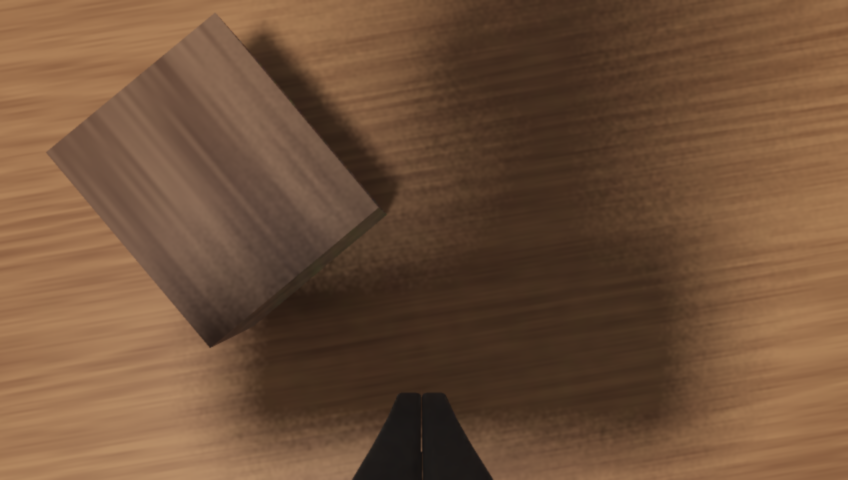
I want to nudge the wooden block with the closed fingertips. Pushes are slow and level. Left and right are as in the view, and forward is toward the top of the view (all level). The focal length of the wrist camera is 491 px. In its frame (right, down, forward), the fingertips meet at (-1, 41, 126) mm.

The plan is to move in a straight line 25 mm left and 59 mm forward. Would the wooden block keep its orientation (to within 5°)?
No.

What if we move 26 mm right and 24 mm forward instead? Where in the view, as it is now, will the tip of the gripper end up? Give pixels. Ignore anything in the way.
(523, 308)

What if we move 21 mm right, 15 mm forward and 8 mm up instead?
(508, 350)
